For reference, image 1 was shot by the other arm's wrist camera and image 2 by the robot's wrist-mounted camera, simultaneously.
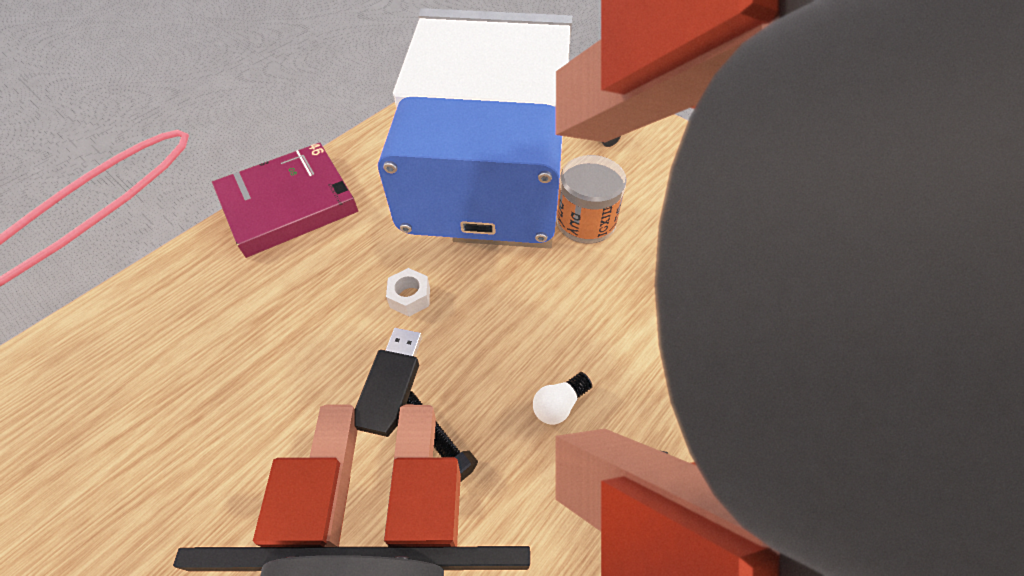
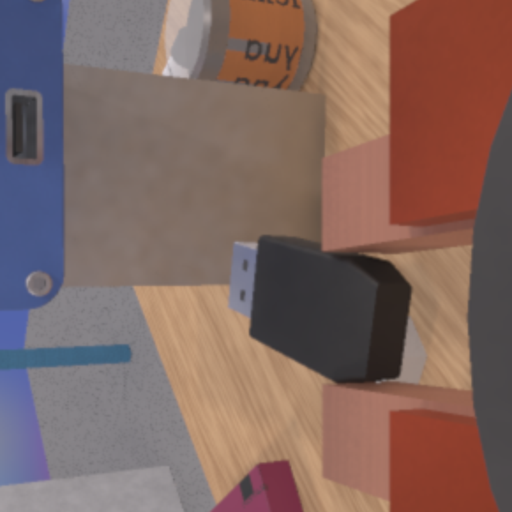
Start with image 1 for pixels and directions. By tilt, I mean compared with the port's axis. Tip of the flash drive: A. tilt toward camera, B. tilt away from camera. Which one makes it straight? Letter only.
B
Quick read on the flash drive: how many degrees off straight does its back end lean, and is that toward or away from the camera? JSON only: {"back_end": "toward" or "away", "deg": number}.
{"back_end": "away", "deg": 2.0}
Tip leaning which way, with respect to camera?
Toward the camera.
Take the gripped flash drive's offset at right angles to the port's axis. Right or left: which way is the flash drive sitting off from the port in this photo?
left
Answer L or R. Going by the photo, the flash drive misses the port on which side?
L
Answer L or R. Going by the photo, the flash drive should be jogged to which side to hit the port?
R
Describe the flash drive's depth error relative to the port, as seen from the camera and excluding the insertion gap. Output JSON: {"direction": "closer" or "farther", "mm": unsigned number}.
{"direction": "farther", "mm": 37.0}
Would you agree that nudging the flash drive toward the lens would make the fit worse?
No
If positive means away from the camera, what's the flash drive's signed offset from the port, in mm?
+37.0 mm
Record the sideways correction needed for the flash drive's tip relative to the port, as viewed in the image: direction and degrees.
Left, 6.5°
